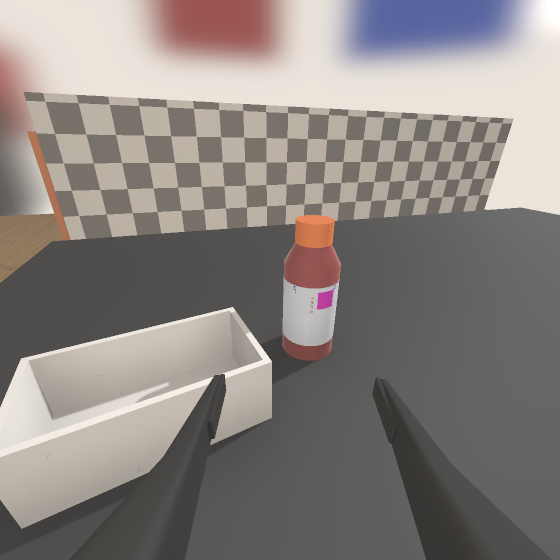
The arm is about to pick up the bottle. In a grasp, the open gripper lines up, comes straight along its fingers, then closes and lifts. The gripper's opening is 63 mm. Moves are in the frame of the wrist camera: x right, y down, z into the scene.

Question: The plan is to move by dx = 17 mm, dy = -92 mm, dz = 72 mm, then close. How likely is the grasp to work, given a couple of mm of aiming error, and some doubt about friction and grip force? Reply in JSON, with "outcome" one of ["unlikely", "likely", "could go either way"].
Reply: {"outcome": "unlikely"}

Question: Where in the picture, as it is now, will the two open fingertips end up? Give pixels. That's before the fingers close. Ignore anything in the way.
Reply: (270, 209) and (363, 210)

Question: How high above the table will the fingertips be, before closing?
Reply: 120 mm
